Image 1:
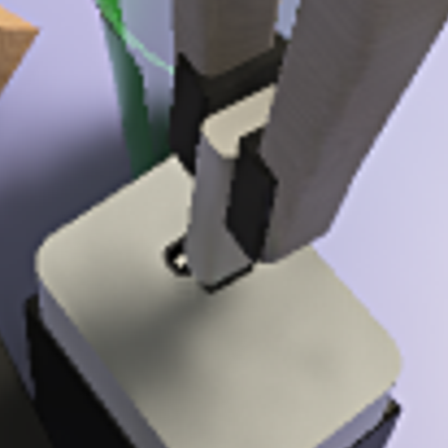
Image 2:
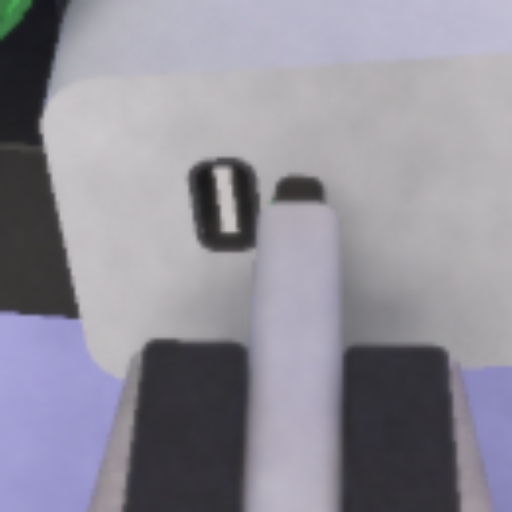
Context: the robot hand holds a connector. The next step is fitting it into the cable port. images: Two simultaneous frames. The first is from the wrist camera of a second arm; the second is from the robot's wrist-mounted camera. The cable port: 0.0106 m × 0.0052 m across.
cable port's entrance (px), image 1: [196, 248]
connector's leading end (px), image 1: [225, 272]
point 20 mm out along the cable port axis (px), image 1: [202, 192]
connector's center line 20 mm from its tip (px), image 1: [236, 212]
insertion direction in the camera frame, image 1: [-0.05, 0.59, 0.81]
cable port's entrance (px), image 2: [226, 206]
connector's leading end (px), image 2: [299, 215]
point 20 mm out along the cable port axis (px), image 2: [218, 345]
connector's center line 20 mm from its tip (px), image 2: [295, 353]
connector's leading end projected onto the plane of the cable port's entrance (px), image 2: [299, 199]
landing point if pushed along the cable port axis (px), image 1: [224, 278]
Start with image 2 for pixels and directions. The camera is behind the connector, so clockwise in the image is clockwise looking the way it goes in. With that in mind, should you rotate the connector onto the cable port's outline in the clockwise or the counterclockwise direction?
Rotate it in the counterclockwise direction.
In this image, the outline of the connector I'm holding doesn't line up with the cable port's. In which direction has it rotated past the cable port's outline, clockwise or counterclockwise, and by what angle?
Clockwise, 5°.
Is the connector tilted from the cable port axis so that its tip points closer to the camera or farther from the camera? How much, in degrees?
2 degrees farther
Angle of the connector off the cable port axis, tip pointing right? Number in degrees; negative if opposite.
1
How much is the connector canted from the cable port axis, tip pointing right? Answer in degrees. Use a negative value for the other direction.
1
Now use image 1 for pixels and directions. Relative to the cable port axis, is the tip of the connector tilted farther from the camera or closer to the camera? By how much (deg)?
2 degrees closer
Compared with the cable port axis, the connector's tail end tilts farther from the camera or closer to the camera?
farther
